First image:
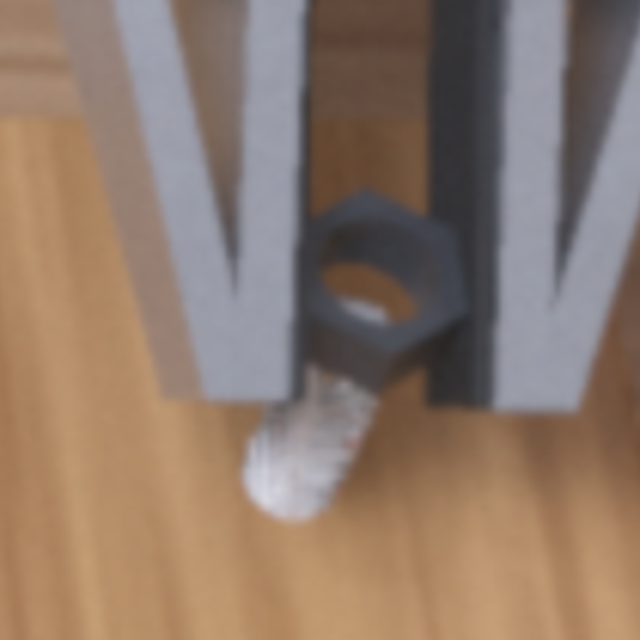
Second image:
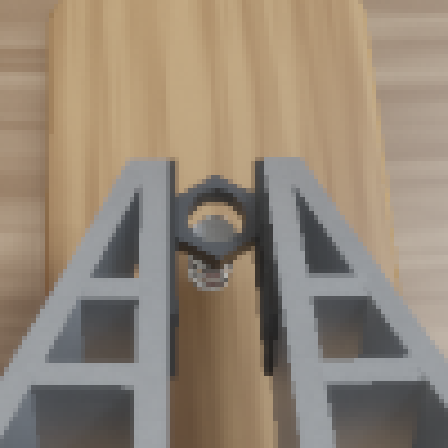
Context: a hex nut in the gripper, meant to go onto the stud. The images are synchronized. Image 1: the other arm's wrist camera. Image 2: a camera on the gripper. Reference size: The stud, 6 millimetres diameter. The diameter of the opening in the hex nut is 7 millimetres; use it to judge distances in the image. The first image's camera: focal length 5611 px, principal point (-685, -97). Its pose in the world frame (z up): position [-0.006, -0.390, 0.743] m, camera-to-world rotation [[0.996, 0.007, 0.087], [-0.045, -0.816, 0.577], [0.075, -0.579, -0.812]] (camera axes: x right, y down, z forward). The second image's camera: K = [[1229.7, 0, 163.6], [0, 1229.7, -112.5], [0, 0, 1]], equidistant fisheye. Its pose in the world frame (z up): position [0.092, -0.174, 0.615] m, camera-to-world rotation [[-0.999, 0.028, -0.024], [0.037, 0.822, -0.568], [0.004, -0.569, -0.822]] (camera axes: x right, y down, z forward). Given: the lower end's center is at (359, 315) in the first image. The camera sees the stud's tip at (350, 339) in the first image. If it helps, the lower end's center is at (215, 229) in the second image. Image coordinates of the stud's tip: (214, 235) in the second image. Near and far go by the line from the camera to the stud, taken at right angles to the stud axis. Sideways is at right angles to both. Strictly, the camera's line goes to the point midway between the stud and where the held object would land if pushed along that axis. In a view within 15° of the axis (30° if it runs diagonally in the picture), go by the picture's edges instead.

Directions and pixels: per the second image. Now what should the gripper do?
It's lined up and straight, so slide it straight on.

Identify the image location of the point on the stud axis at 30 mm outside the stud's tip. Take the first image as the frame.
(473, 52)

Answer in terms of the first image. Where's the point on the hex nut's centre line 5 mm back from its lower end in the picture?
(379, 270)

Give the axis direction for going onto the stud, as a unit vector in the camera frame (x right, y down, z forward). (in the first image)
[-0.07, 0.58, 0.81]

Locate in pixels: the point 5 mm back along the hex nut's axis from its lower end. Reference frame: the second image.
(216, 215)

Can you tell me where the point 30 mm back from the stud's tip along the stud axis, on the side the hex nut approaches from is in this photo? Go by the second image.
(225, 145)

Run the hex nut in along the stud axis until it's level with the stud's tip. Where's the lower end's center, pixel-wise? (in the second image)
(214, 235)

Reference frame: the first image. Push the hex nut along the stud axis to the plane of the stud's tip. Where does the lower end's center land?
(349, 339)
